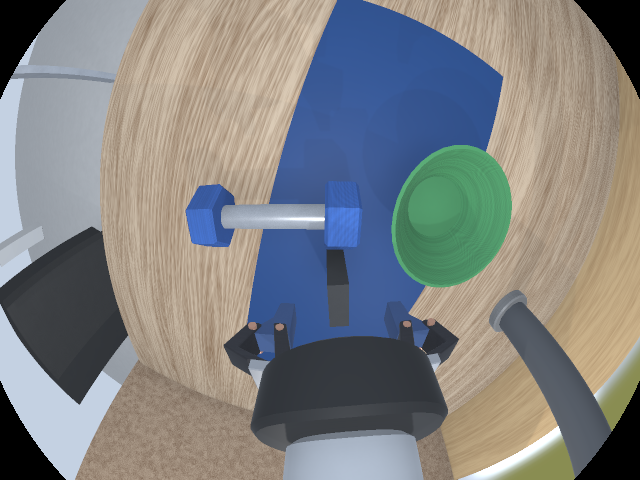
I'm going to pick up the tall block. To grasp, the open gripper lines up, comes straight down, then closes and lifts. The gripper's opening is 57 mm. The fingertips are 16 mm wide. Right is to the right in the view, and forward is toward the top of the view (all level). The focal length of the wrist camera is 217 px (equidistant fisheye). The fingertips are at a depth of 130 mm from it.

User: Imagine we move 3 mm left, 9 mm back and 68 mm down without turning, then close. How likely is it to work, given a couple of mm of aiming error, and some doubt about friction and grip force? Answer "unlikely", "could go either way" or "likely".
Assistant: likely
